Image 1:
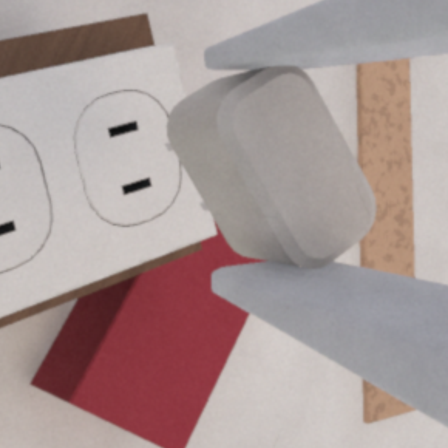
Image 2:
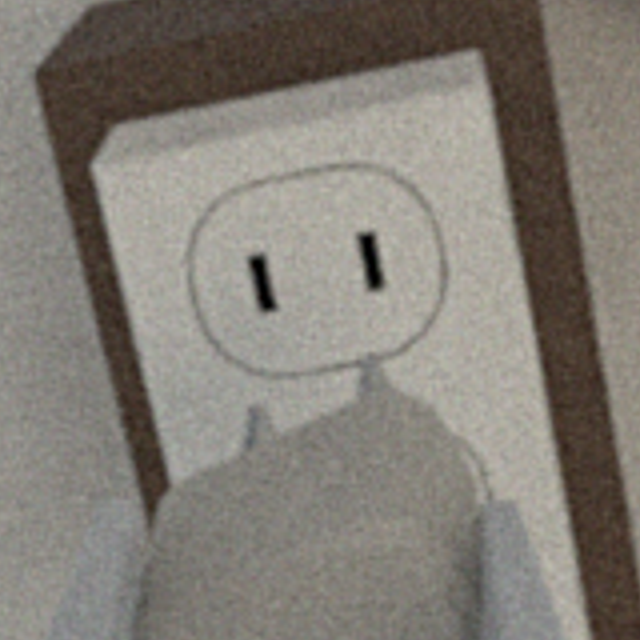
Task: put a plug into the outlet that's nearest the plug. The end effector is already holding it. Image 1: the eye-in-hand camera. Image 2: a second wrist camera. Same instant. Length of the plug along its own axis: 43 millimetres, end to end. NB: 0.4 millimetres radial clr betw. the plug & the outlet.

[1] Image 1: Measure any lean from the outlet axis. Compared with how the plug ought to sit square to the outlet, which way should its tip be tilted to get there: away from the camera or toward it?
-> Toward it
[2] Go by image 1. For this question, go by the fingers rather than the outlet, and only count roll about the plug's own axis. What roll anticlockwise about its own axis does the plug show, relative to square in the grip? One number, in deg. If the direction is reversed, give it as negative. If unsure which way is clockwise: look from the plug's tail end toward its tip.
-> +28.6
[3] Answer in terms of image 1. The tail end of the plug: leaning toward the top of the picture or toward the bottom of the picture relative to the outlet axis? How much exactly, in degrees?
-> up, 0.8°
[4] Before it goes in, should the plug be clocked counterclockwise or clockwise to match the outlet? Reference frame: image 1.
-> clockwise
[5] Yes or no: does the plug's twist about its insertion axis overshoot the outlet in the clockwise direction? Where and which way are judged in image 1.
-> No
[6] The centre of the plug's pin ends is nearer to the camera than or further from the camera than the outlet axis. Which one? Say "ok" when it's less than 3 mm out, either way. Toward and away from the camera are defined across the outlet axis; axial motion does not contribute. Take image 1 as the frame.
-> nearer
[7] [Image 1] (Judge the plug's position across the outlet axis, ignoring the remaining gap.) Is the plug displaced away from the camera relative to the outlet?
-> No
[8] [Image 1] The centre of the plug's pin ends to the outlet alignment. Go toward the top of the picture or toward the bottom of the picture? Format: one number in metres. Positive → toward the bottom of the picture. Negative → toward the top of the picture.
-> -0.002
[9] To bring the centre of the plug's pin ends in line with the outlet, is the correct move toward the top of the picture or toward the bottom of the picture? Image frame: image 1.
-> up
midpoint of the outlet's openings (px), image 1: (130, 157)
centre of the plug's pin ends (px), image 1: (197, 168)
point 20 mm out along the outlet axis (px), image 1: (177, 157)
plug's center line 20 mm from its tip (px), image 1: (240, 167)
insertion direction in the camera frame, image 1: [-0.65, 0.05, 0.76]
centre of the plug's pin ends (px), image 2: (326, 403)
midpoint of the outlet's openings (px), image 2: (316, 272)
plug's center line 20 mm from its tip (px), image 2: (316, 506)
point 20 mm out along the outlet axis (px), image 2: (312, 320)
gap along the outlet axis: 0.035 m
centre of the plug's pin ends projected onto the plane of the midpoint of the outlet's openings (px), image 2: (332, 309)
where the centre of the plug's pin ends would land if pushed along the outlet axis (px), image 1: (111, 167)
